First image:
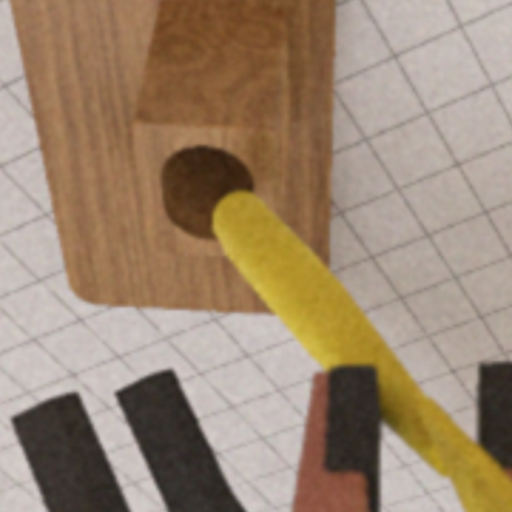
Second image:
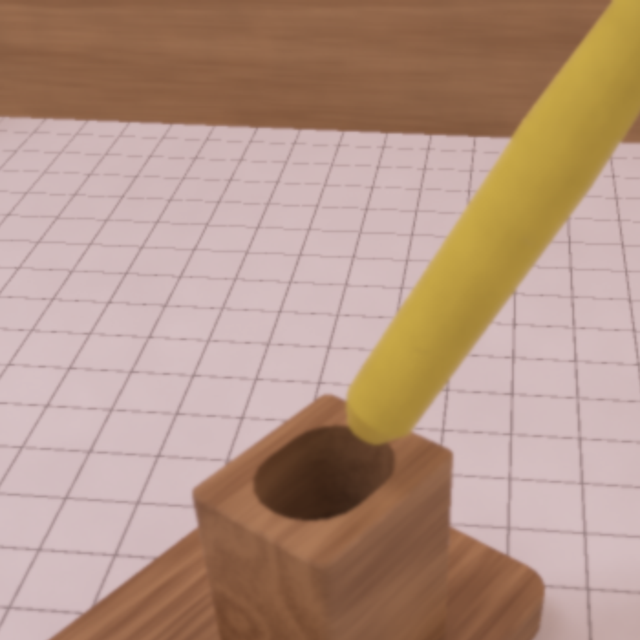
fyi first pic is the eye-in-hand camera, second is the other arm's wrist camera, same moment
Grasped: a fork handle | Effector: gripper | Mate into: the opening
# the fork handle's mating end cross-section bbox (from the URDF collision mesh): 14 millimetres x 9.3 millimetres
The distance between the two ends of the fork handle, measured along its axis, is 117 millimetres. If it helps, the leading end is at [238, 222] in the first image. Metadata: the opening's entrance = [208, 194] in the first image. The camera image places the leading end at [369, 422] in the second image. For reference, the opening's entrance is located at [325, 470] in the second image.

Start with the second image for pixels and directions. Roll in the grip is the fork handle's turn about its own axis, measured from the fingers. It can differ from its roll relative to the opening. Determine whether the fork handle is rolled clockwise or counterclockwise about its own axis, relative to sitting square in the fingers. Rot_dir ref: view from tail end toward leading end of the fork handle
Counterclockwise
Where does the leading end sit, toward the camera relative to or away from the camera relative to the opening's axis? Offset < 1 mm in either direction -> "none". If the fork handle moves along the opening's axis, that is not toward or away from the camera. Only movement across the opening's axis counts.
Toward
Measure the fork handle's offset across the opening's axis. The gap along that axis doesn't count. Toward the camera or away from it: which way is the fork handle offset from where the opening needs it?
Toward
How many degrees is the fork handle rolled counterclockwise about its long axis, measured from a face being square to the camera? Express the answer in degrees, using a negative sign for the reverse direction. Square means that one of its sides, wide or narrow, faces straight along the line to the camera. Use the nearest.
+3.3
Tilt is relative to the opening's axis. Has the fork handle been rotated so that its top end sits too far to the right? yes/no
yes
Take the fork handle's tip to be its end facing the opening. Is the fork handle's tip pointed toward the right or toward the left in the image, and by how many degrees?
Toward the left, 30.0°
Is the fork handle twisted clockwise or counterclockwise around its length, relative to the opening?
Counterclockwise
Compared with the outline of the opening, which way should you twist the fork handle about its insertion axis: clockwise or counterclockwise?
Twist it clockwise.
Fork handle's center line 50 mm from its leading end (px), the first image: [353, 350]
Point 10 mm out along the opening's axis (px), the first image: [202, 232]
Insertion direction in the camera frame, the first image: [-0.03, -0.79, 0.61]
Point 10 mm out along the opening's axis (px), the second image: [321, 410]
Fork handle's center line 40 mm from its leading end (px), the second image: [558, 150]
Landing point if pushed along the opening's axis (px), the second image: [371, 479]
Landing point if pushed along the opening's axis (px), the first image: [243, 186]
